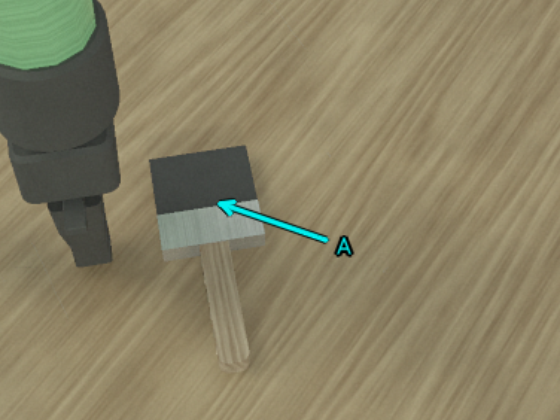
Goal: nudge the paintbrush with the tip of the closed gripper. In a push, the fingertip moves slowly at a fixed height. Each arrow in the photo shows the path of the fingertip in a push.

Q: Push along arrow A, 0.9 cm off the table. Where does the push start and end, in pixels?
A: From (325, 239) to (220, 203)

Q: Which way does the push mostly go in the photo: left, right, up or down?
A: left

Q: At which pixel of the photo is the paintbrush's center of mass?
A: (211, 232)

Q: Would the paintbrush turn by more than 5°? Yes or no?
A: Yes
